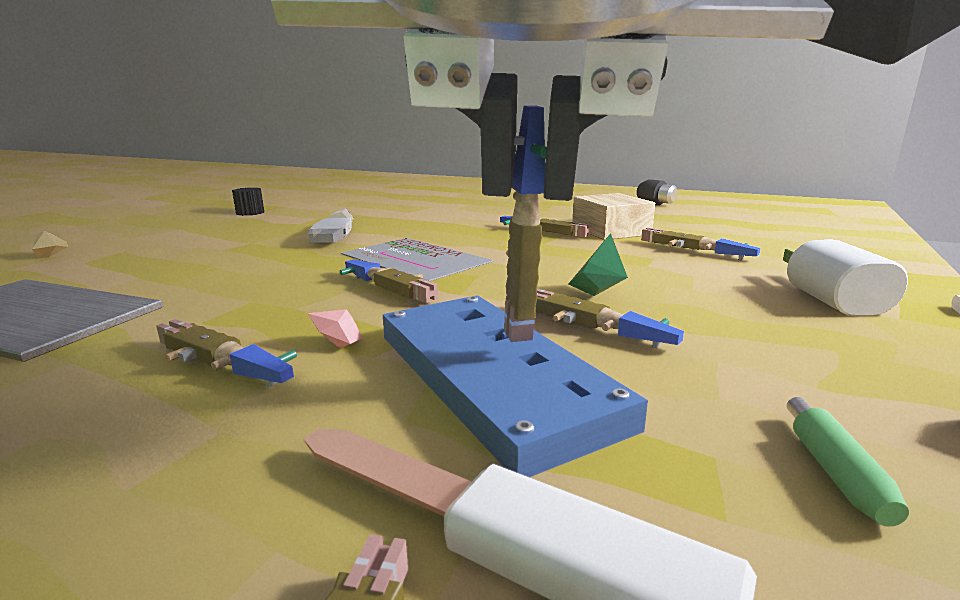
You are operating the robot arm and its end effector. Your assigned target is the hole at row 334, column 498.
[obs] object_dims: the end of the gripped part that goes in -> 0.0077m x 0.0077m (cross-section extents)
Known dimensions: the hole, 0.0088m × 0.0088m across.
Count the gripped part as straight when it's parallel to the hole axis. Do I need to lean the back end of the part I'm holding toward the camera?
No.
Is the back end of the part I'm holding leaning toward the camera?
Yes.
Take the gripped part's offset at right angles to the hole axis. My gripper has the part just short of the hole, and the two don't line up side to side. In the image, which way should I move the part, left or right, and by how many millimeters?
Left, 6.8 mm
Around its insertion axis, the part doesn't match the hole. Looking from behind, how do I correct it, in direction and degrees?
Counter-clockwise by 14°
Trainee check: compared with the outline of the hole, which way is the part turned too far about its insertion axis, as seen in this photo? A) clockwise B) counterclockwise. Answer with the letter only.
A
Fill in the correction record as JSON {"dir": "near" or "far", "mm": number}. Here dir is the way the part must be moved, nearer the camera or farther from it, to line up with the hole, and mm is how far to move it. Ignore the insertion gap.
{"dir": "far", "mm": 16.9}
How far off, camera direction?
16.9 mm too close to the camera.
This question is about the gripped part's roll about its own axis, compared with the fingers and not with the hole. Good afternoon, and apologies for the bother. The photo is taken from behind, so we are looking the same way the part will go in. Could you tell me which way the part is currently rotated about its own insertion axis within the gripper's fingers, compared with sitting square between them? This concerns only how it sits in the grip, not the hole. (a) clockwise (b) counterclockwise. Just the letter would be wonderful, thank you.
b
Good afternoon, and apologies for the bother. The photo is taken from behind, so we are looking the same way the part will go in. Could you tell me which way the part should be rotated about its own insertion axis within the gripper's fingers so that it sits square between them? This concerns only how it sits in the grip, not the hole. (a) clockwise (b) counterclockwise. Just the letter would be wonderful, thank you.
a
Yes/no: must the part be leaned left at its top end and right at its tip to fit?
yes
